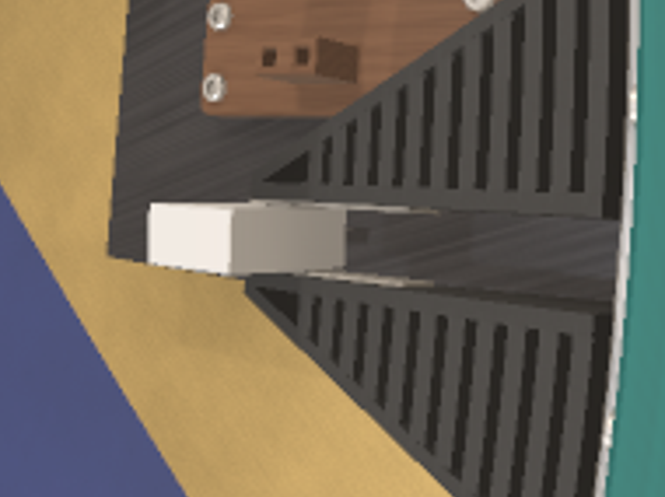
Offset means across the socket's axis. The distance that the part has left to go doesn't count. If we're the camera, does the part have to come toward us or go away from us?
away from us

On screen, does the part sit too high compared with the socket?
No

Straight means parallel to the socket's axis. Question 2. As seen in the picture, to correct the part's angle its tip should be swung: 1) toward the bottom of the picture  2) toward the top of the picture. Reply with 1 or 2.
1
